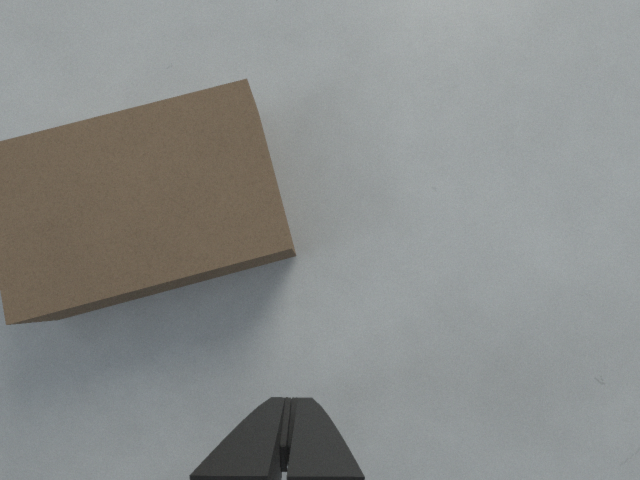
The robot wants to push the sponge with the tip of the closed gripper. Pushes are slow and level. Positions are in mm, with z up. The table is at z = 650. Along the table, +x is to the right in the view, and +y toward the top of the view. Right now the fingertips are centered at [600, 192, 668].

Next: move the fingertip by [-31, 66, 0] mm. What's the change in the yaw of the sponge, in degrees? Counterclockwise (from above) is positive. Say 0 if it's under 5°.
14
